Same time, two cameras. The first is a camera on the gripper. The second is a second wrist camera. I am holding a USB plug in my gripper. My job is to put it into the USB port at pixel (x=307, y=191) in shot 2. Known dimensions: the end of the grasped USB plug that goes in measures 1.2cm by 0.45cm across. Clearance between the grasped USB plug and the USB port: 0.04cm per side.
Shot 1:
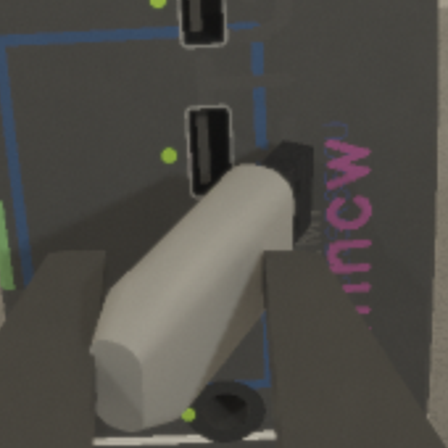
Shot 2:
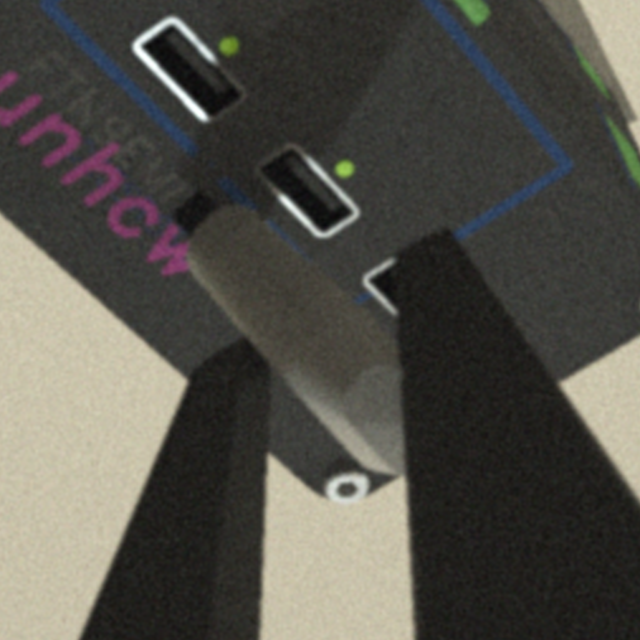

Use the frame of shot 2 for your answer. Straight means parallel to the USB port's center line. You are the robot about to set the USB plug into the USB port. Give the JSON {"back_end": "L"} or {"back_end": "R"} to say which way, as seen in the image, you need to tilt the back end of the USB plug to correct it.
{"back_end": "L"}
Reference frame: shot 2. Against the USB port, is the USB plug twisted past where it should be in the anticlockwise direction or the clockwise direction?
clockwise
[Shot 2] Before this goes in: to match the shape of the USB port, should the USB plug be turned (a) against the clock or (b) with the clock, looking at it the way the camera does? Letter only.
a
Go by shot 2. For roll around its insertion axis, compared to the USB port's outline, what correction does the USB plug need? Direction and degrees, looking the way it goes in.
Counterclockwise 3.5°
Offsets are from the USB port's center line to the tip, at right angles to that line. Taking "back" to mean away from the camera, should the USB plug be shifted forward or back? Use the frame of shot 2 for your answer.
forward
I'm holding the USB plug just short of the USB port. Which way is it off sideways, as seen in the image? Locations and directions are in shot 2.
Left.
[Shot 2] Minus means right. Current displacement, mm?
11.1 mm
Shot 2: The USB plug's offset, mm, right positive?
-11.1 mm
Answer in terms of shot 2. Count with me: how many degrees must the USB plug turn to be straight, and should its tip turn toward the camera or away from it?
18.0 degrees, toward the camera.
